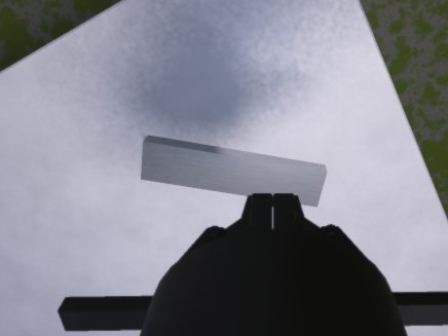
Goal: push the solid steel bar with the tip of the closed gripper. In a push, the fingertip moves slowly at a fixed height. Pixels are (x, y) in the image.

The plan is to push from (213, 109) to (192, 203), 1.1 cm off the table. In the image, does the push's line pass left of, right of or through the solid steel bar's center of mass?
Left of it

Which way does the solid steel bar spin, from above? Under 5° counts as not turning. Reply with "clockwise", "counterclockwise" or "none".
counterclockwise
